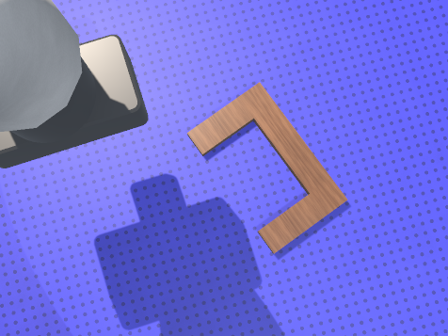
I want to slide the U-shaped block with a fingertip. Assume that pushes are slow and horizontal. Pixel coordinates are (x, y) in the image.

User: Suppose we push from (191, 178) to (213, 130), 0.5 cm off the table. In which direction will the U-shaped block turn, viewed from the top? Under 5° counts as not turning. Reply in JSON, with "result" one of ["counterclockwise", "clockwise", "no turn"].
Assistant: {"result": "clockwise"}
